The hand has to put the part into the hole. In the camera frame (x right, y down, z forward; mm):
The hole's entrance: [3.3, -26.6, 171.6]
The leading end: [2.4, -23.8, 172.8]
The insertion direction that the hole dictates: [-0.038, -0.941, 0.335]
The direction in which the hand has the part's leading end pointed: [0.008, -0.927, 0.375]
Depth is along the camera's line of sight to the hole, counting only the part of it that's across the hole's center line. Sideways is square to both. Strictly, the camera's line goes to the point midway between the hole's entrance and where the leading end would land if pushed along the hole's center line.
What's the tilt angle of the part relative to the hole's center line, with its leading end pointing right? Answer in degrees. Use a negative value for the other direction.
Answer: +2

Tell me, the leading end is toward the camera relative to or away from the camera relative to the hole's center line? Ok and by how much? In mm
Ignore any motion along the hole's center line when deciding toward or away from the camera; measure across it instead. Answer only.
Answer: Away, 2.0 mm

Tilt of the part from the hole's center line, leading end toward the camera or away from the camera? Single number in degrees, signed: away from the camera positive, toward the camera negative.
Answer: +3

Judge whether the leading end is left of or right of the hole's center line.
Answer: Left
